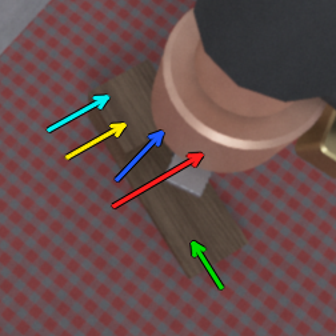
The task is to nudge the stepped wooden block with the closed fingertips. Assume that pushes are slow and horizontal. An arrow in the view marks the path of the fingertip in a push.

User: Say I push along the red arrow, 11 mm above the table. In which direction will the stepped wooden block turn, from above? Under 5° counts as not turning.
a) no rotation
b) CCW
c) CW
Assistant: b

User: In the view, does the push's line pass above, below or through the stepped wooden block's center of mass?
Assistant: Below it

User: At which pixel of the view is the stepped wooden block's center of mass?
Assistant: (149, 145)

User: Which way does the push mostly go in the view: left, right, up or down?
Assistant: right
